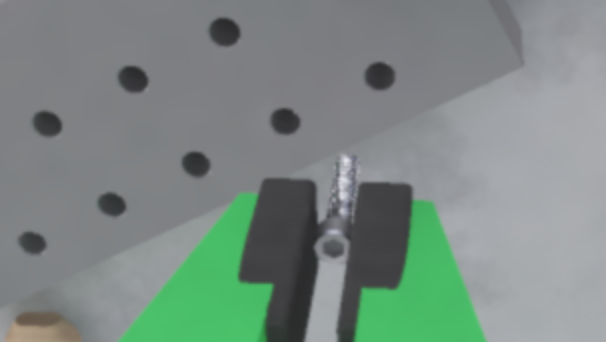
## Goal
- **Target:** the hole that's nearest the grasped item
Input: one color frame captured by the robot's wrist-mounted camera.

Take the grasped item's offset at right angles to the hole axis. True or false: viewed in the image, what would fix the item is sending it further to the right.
True

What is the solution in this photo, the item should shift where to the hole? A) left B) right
B

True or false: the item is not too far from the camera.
False
